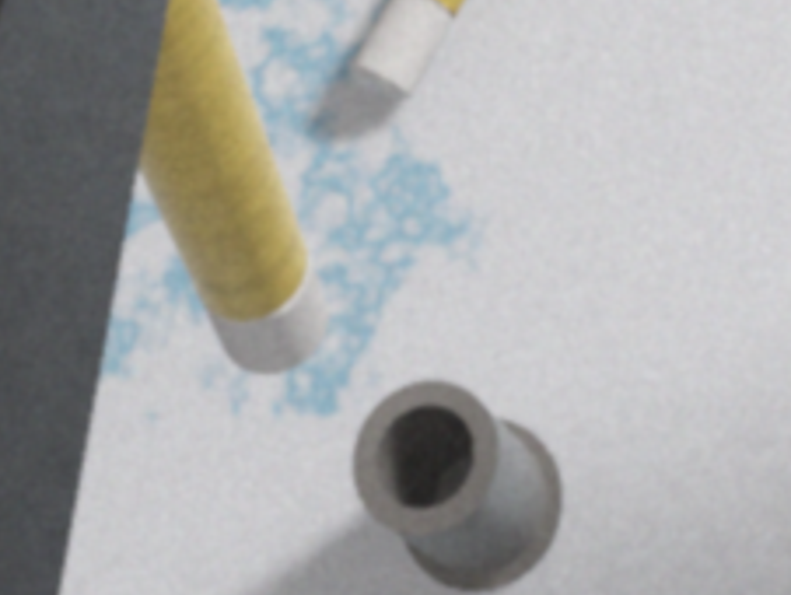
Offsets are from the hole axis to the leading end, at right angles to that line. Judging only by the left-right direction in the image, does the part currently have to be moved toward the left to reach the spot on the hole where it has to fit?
Yes
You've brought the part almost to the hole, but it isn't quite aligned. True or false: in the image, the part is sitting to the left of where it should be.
False
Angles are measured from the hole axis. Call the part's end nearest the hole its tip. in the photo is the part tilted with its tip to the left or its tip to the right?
left
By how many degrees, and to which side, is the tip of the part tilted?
5° to the left
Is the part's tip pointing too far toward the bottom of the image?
Yes
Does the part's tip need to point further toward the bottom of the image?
No
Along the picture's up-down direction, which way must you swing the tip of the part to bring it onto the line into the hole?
Upward
